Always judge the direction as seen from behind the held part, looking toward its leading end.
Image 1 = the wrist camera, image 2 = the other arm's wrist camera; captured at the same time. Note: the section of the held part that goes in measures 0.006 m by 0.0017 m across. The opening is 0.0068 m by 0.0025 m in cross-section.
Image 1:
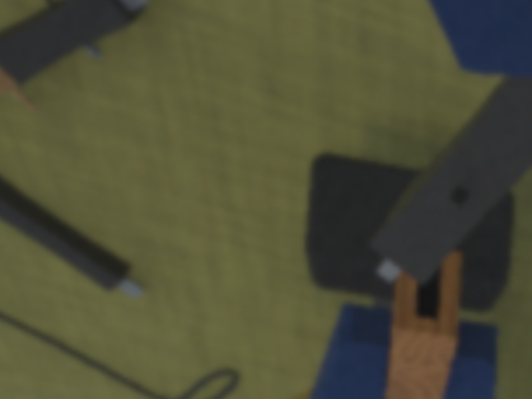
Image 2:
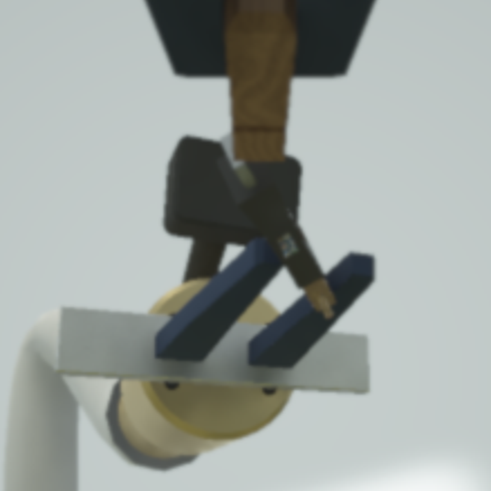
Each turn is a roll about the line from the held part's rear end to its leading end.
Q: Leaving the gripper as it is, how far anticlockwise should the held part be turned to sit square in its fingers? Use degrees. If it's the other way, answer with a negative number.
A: 24
